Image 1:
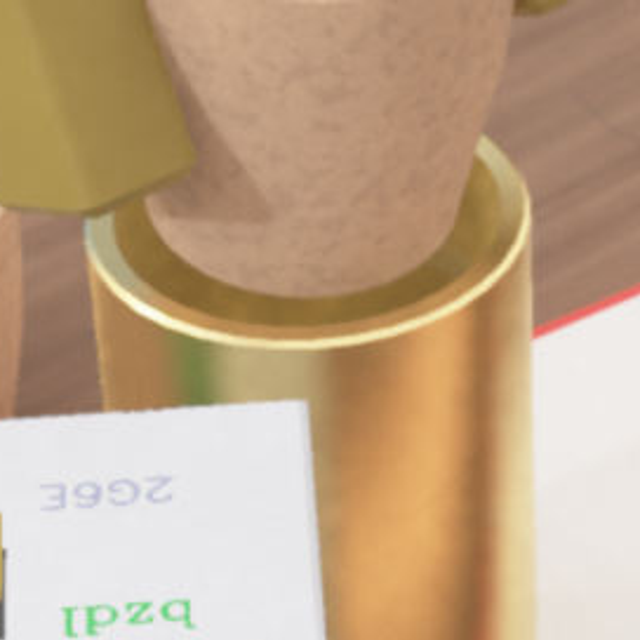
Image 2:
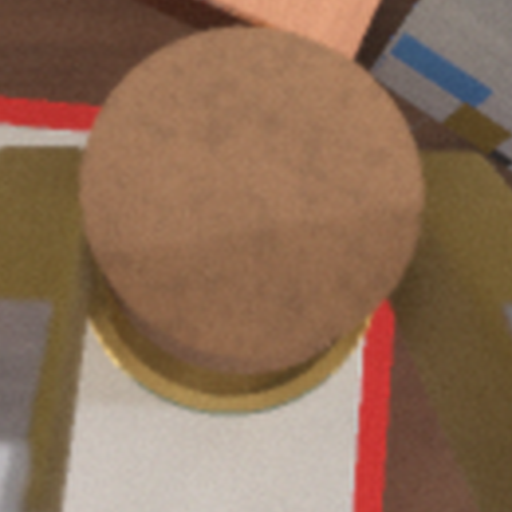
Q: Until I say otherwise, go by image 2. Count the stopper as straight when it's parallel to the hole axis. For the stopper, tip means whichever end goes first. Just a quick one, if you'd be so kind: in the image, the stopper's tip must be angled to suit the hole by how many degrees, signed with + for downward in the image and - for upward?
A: -8°
